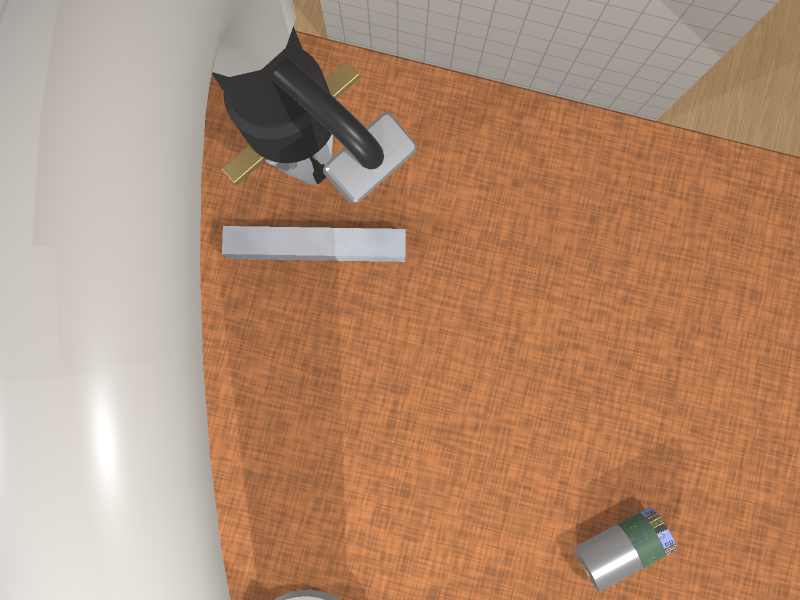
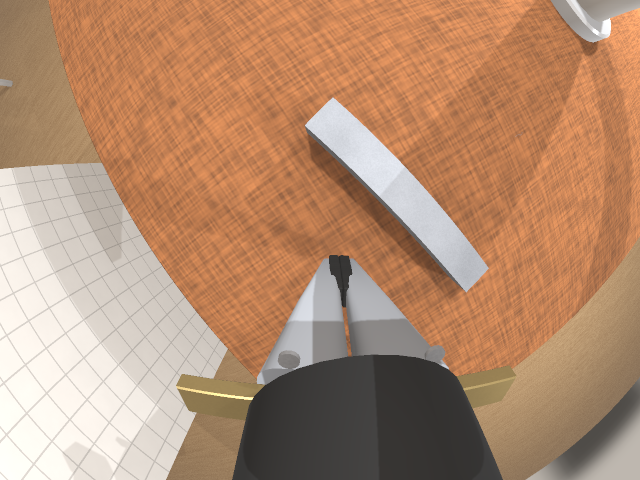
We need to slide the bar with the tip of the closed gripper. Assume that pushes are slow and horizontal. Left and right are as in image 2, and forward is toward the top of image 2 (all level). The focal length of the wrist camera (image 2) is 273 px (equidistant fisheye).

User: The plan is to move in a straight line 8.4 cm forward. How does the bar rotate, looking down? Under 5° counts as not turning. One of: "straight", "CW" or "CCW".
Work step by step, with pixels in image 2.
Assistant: The push goes from (338, 263) to (339, 113).
In image 2, it goes mostly up.
The center of mass is at (404, 199).
The push's line passes left of the center of mass.
Pushing up, left of the center of mass, turns it clockwise.
Answer: CW

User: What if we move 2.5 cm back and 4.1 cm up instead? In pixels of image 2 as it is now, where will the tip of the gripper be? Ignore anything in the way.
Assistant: (342, 341)

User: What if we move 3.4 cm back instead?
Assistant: (337, 315)
